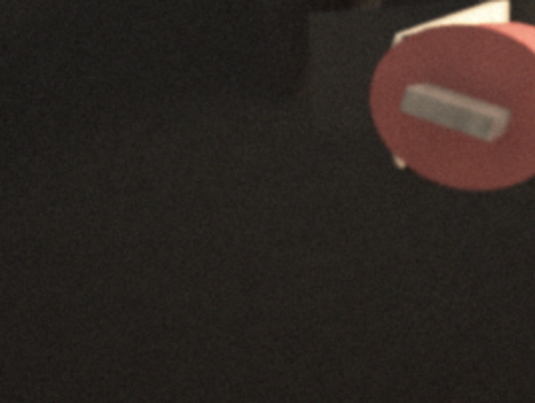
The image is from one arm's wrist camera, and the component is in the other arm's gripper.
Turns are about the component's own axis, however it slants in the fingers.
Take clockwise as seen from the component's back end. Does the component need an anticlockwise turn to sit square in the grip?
no

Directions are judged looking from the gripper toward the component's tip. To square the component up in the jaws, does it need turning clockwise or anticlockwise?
clockwise

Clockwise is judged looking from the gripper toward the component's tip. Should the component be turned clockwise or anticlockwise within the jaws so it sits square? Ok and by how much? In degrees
clockwise, 21 deg
